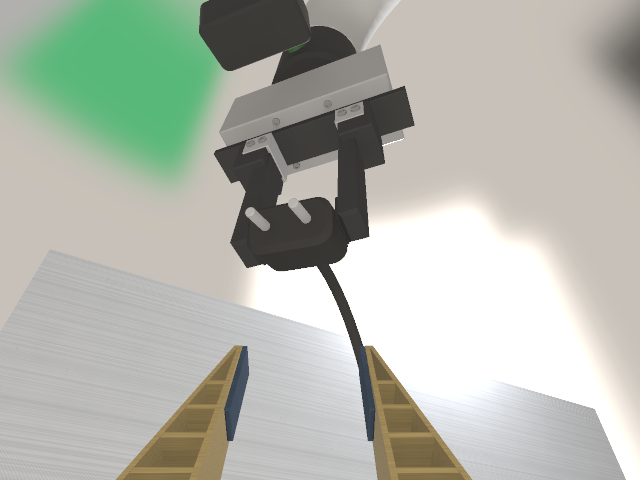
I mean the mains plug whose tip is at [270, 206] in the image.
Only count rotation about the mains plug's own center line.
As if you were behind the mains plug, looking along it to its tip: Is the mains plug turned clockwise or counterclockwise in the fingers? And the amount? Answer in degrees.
5° counterclockwise
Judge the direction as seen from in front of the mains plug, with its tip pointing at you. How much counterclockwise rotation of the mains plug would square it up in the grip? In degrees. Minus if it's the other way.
5
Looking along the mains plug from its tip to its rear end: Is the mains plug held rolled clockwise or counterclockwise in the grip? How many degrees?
5° clockwise
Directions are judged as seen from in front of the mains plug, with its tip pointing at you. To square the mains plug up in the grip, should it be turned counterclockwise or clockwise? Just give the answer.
Counterclockwise
